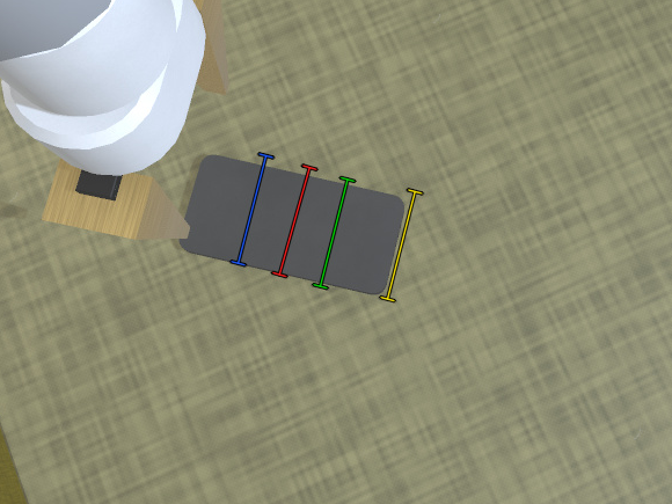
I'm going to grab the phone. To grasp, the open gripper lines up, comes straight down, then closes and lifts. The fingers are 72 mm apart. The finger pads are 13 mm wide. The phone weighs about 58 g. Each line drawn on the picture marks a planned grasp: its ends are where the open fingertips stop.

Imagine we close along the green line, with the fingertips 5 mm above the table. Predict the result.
It's held firmly, and lifts cleanly.
